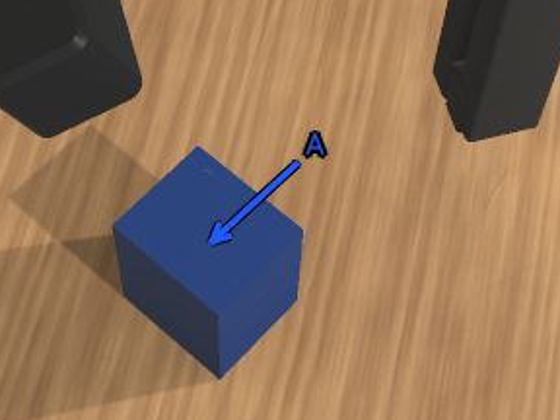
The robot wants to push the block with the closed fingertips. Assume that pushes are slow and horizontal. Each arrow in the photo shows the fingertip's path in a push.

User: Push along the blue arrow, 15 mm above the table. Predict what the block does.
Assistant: It slides, and turns counterclockwise by about 15° (seen from above).
